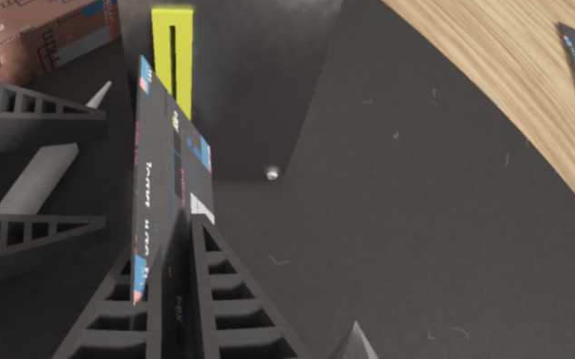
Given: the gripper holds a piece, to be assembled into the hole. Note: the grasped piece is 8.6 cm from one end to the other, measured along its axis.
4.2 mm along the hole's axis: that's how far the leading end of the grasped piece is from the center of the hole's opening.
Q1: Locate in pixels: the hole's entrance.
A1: (173, 90)
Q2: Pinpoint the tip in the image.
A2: (179, 107)
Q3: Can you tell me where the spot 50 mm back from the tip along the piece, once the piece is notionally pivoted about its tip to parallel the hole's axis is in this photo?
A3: (169, 257)
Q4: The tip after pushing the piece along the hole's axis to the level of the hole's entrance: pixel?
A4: (179, 97)
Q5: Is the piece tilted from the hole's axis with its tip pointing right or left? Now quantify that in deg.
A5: left, 4°
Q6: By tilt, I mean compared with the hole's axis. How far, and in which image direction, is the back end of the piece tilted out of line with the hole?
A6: 4° to the right
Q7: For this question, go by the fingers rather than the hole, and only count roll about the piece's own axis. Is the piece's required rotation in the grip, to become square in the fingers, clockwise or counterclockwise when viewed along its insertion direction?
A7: Clockwise
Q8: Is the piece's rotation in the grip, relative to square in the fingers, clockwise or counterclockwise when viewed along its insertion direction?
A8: Counterclockwise
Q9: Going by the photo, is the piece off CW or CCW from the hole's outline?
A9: It's off 23° CCW.
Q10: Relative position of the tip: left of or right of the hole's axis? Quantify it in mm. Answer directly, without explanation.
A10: right, 2 mm
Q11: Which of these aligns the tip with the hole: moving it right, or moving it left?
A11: left
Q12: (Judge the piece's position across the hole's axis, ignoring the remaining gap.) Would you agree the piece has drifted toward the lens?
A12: No
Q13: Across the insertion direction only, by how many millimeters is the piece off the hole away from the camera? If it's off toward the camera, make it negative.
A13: +3 mm
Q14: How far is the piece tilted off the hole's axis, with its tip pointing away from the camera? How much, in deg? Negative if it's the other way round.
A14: -2
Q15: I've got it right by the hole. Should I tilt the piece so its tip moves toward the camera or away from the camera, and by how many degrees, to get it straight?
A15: Tip away from the camera, 2°
